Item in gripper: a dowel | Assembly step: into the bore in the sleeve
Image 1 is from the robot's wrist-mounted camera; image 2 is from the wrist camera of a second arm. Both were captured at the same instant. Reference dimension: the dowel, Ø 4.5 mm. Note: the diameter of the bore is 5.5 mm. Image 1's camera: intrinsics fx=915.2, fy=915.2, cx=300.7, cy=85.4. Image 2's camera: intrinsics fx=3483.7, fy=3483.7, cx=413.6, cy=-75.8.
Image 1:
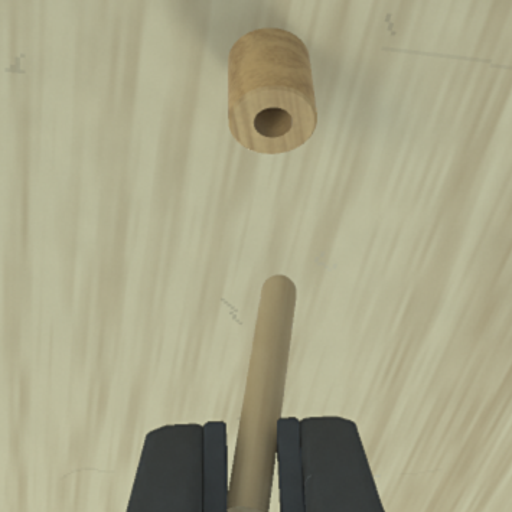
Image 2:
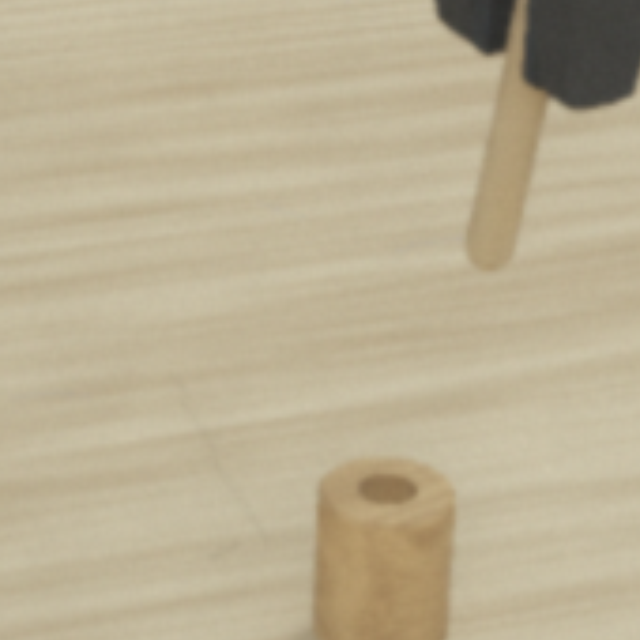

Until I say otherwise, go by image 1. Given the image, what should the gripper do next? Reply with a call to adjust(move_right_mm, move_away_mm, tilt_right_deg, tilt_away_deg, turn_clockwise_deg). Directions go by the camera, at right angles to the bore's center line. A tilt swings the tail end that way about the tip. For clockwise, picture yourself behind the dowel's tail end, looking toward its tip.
adjust(0.4, -9.2, 10, -2, 0)
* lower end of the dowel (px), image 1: (281, 278)
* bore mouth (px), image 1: (273, 122)
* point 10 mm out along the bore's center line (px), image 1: (276, 171)
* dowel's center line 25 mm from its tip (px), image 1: (253, 464)
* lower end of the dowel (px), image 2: (485, 266)
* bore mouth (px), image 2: (387, 489)
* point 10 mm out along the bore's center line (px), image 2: (392, 391)
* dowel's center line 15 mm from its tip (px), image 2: (516, 124)
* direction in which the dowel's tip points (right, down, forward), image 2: [-0.17, 0.87, 0.46]
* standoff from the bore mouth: 0.0203 m
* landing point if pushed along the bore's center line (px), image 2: (472, 465)
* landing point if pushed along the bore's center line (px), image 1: (273, 170)
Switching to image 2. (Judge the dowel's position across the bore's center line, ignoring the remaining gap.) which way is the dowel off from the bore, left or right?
right
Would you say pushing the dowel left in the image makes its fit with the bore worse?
No
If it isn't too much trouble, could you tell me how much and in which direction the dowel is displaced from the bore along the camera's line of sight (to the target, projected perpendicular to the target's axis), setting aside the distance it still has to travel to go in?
5.1 mm away from the camera
